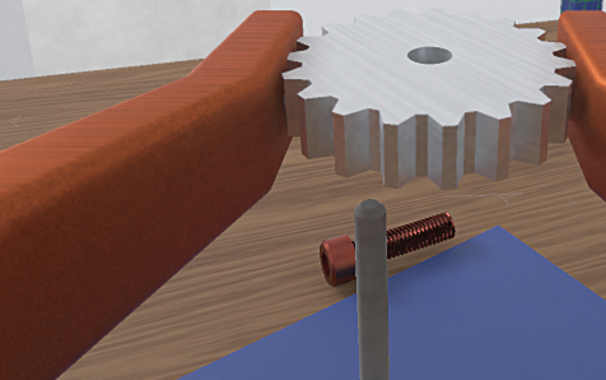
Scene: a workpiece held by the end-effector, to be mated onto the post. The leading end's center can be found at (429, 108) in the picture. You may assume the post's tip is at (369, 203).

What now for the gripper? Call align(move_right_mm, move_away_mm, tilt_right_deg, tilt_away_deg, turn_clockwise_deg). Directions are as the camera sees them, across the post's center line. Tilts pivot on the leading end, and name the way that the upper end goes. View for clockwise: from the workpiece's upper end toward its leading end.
align(-10.3, -3.4, 0, 3, 0)

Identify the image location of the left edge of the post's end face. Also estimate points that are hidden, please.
(360, 204)

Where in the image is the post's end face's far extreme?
(370, 199)

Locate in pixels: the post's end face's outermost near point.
(369, 208)

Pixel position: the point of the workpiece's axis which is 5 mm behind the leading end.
(429, 81)

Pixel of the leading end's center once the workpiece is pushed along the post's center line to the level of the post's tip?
(429, 190)
